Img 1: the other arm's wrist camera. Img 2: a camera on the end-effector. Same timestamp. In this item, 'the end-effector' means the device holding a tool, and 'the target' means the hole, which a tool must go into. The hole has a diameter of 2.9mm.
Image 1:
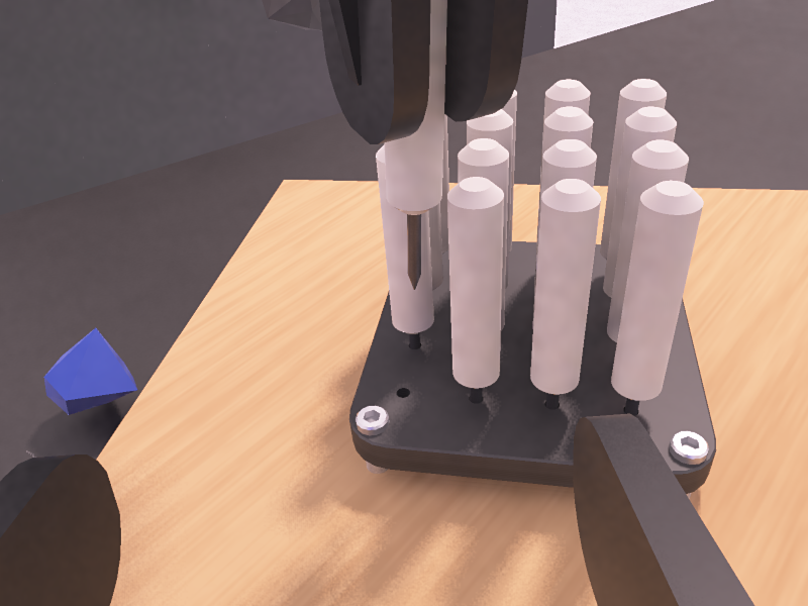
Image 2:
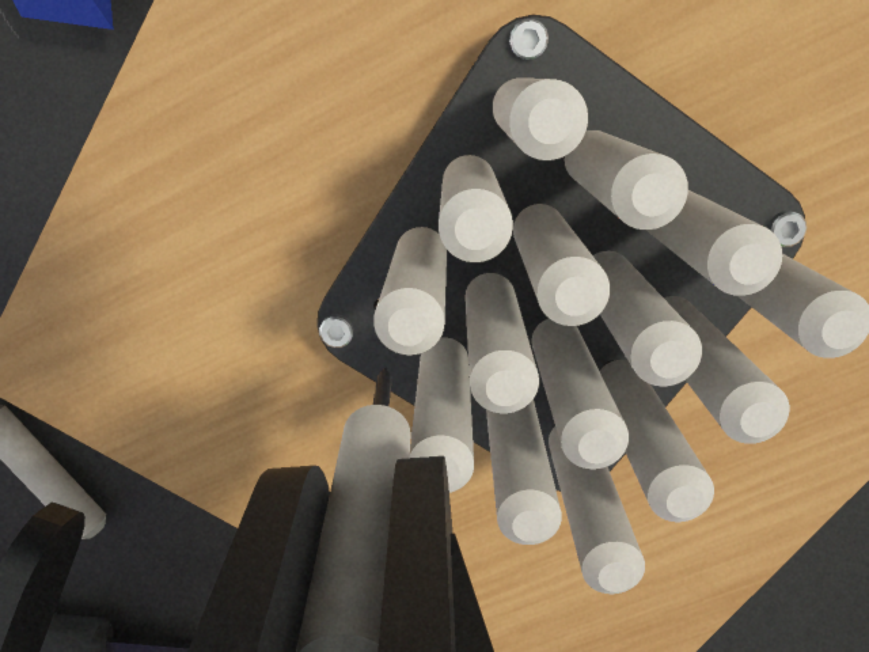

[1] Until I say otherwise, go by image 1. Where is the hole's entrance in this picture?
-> [403, 392]
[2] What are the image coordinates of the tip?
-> [414, 289]
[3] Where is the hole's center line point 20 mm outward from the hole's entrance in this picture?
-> [396, 316]
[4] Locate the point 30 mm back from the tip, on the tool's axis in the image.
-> [413, 136]
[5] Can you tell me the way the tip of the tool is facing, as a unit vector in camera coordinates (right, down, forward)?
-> [0.02, 0.76, 0.65]
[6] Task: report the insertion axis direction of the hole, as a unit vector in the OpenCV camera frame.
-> [0.07, 0.79, 0.61]
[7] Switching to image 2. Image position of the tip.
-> [385, 368]
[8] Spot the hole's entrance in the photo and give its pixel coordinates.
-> [380, 305]
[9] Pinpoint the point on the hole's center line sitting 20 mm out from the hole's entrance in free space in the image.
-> [369, 342]
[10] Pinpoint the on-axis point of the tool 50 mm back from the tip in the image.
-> [354, 603]
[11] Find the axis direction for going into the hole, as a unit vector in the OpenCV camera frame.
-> [0.02, -0.33, 0.94]
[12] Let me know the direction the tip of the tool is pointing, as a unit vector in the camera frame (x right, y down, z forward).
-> [0.00, -0.40, 0.92]
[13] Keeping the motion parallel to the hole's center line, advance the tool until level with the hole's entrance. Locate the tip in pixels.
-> [397, 316]
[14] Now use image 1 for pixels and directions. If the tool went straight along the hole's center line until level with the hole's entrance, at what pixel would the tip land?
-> [421, 394]
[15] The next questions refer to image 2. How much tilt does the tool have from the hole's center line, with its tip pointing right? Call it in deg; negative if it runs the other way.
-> -3
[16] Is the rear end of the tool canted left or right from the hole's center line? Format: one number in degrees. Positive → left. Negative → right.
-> -3
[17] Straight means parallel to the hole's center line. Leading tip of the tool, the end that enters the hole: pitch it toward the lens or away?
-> Away
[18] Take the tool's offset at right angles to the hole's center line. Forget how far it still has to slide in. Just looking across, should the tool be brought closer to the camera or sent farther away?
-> closer
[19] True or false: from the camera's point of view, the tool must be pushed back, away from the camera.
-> False
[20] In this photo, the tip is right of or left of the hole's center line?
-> right
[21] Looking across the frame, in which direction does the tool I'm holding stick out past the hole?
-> To the right.
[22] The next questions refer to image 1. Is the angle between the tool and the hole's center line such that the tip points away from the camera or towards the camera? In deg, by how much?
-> away, 4°
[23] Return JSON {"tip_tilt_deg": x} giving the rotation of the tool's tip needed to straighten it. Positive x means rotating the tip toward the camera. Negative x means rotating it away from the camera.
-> {"tip_tilt_deg": 4}
